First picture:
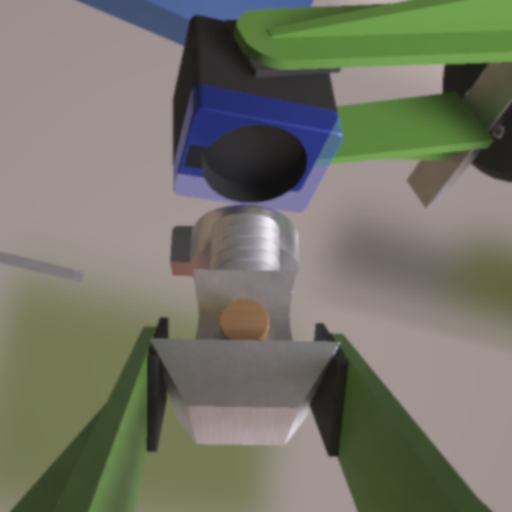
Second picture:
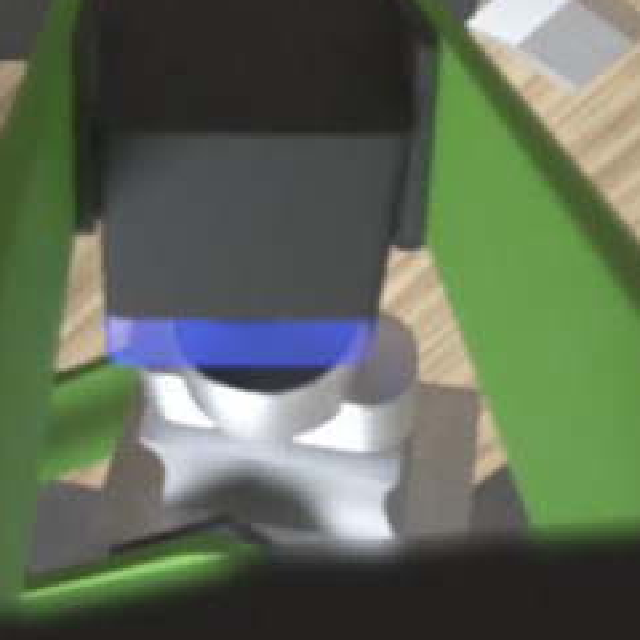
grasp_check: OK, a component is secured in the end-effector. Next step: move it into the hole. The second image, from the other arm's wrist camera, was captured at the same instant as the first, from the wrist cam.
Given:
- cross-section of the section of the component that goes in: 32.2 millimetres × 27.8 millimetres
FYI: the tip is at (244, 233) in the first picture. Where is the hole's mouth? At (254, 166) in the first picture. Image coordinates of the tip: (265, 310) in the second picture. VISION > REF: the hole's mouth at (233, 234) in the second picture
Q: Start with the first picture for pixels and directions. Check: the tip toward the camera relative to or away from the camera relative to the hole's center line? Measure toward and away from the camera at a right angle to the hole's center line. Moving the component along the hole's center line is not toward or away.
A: Away
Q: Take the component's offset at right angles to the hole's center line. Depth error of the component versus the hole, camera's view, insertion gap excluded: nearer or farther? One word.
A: farther
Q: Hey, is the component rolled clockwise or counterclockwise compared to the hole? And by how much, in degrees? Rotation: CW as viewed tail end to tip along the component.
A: Counterclockwise, 15°
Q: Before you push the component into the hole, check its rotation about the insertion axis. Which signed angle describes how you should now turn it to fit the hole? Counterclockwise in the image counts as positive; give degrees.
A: -15°
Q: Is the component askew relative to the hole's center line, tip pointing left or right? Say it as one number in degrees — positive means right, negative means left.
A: 5
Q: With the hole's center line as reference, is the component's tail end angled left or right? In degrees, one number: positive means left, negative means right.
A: 5
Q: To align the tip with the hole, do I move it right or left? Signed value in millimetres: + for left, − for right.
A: -4.4
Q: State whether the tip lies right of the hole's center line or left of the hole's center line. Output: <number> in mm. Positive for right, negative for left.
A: -4.4
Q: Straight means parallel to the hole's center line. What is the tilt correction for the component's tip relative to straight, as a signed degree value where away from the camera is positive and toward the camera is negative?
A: +7°
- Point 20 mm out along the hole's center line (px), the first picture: (260, 224)
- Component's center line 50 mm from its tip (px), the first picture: (241, 422)
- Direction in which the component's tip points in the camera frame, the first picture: [0.02, -0.93, 0.37]
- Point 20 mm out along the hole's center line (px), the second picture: (228, 330)
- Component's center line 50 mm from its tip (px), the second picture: (293, 486)
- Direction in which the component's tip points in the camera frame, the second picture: [-0.14, -0.73, -0.67]
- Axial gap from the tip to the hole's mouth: 19.3 mm
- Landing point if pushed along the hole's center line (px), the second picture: (274, 218)
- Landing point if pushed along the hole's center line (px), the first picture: (239, 179)
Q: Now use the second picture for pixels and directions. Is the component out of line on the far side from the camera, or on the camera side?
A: On the far side from the camera, 3.2 mm.
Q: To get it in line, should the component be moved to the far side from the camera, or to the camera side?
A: To the camera side, 3.2 mm.
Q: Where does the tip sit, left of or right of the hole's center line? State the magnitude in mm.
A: Right, 5.0 mm
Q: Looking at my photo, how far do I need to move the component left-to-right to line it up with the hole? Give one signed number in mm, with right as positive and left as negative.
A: -5.0 mm
